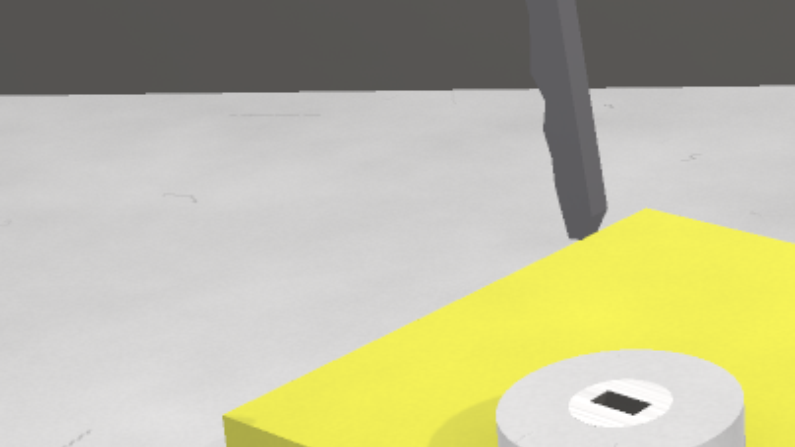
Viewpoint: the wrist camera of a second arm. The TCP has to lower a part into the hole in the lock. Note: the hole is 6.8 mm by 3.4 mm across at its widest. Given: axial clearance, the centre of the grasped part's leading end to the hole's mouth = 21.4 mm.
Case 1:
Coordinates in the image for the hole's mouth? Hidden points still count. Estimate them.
[620, 403]
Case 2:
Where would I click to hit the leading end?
[583, 235]
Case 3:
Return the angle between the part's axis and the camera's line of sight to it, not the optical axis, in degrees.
71.8
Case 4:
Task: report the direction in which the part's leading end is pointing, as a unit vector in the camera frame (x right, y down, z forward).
[0.11, 0.96, 0.26]
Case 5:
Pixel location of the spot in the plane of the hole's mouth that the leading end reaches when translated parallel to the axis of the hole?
[593, 405]
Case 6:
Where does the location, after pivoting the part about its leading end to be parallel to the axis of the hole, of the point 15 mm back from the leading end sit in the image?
[575, 109]
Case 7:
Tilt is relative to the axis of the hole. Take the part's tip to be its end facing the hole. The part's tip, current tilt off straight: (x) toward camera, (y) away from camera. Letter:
x
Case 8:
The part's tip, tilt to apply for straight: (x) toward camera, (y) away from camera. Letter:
y
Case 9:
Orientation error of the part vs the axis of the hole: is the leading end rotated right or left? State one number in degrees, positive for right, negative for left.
5.4
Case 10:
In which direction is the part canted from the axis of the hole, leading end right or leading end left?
Right
